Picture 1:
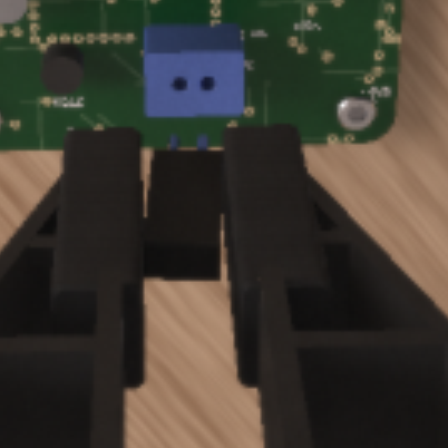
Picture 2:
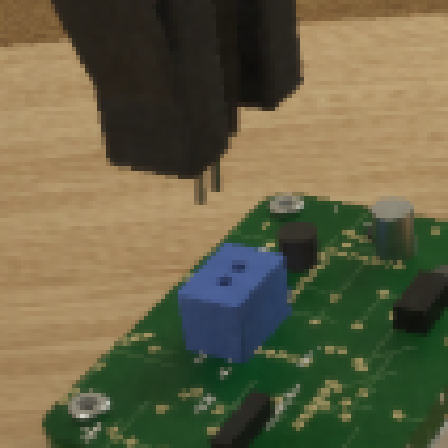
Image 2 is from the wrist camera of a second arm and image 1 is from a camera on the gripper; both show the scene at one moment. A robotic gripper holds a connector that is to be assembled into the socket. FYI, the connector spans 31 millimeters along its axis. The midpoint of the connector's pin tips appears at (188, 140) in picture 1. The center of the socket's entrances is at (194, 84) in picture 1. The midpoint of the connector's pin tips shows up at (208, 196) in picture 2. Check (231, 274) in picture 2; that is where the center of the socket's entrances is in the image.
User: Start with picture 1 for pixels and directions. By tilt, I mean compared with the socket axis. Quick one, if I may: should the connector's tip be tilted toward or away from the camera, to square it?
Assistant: Toward
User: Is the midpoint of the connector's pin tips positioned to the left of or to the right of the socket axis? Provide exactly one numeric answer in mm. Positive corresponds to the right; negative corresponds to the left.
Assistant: -1.2
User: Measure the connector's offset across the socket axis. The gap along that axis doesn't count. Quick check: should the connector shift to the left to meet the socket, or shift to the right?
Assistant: It should shift to the right.
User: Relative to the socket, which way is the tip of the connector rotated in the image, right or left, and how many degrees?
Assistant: Right, 3 degrees
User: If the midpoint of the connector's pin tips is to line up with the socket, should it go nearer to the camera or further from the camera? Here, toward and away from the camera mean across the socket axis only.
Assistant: nearer
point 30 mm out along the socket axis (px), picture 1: (204, 208)
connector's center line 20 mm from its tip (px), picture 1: (184, 215)
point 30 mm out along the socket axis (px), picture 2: (199, 52)
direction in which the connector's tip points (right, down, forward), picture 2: [0.00, 0.86, 0.51]
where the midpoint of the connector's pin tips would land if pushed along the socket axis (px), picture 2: (218, 266)
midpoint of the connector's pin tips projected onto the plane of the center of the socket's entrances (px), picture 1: (186, 101)
